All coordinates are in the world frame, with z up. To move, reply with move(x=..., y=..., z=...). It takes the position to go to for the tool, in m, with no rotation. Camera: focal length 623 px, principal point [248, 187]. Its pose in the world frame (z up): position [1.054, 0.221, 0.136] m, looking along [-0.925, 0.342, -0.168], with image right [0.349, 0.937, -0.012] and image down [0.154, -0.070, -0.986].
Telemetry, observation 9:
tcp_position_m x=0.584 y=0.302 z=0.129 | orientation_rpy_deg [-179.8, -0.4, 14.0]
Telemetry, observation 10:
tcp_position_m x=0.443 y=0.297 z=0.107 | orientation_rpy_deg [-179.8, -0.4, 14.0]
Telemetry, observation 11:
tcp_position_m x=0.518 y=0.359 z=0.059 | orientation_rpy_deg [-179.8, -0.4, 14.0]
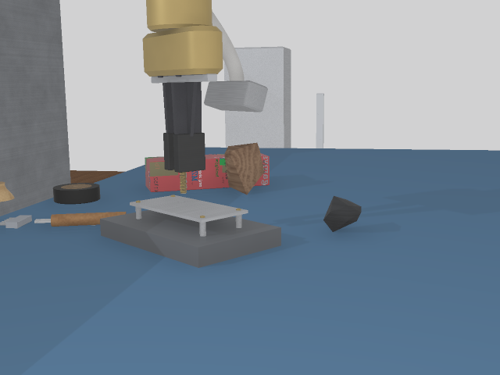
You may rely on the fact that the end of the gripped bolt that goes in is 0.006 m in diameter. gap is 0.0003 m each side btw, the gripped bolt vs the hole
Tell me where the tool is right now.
x=0.518 y=0.359 z=0.059
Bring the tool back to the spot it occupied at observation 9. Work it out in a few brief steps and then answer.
Now at x=0.518 y=0.359 z=0.059
Move by x=0.066 y=-0.057 z=0.070
x: 0.518 + 0.066 = 0.584
y: 0.359 - 0.057 = 0.302
z: 0.059 + 0.070 = 0.129
=> move(x=0.584, y=0.302, z=0.129)
